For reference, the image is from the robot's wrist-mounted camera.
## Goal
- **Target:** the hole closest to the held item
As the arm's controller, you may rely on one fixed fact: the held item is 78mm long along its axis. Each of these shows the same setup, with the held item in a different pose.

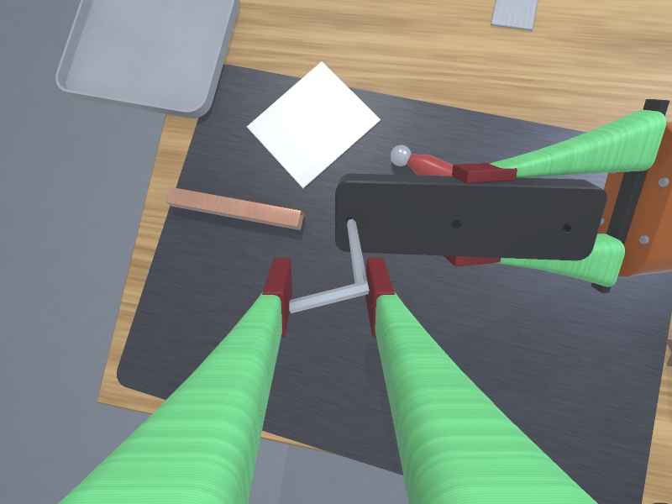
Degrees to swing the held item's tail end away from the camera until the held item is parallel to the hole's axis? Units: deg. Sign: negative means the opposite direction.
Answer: 3

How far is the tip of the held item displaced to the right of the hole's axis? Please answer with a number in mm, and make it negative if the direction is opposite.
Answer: 1.2

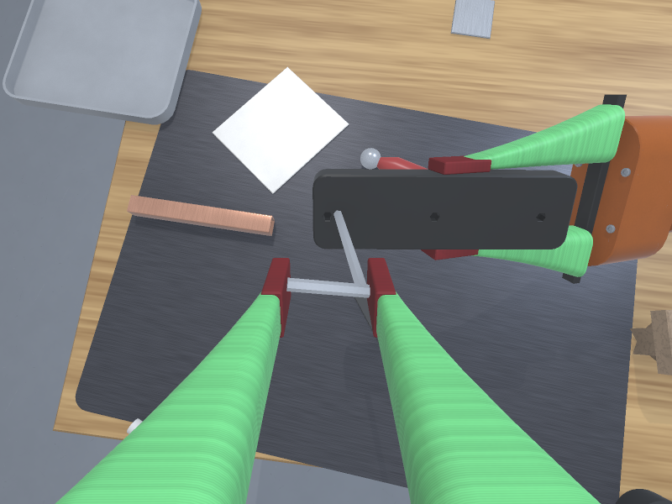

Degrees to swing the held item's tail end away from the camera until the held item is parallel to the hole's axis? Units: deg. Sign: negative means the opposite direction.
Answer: -4

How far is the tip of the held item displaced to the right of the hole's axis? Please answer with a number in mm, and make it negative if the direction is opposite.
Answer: 5.4
